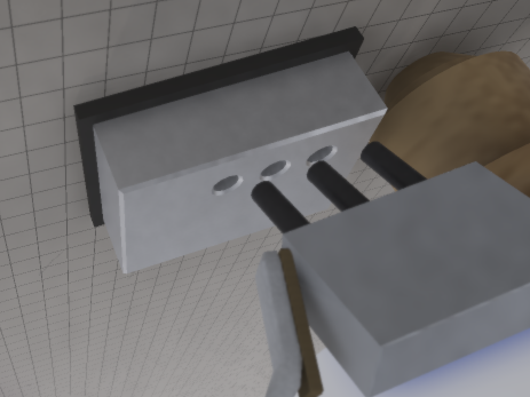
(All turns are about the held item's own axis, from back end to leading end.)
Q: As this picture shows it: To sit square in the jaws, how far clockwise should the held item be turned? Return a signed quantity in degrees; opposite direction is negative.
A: 5
